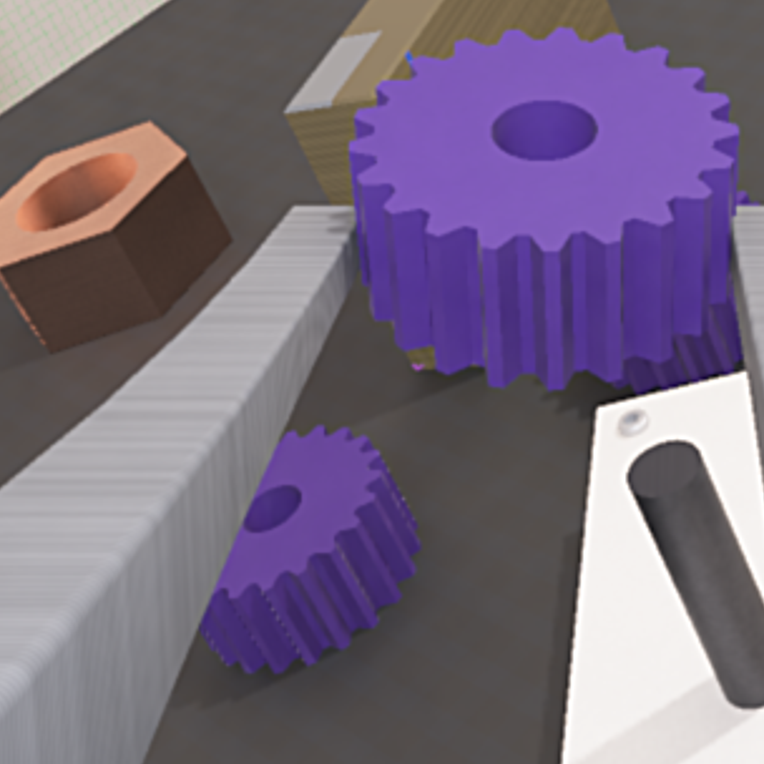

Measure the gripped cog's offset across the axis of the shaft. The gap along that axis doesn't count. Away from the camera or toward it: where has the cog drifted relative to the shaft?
Toward it
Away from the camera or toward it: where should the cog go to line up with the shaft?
Away from it
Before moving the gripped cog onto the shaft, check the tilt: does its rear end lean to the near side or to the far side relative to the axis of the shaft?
near side
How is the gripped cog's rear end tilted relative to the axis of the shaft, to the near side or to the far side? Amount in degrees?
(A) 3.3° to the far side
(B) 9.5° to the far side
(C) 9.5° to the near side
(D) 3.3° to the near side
C
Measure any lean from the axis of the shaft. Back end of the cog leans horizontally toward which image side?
Right
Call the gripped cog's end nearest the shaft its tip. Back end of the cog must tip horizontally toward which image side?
Left
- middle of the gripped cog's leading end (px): [548, 262]
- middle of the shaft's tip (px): [663, 467]
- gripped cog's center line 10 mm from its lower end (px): [545, 169]
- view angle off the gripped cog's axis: 51.2°
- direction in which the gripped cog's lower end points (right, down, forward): [0.00, 0.84, 0.54]
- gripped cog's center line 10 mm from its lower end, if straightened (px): [507, 170]
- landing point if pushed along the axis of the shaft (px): [662, 515]
